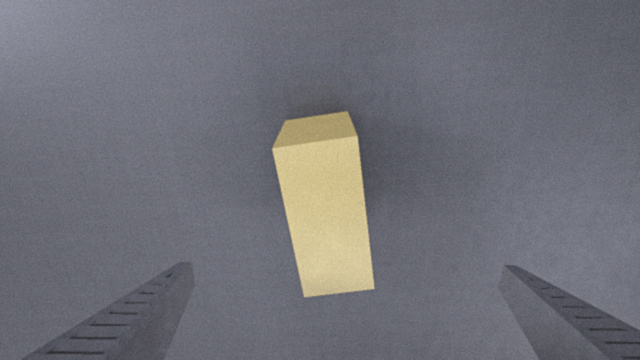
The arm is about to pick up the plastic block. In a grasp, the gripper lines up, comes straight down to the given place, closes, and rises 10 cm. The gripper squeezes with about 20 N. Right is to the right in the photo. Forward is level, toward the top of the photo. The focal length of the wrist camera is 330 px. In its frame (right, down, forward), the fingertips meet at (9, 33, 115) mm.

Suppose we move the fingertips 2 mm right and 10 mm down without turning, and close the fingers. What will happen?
It's held firmly, and lifts cleanly.
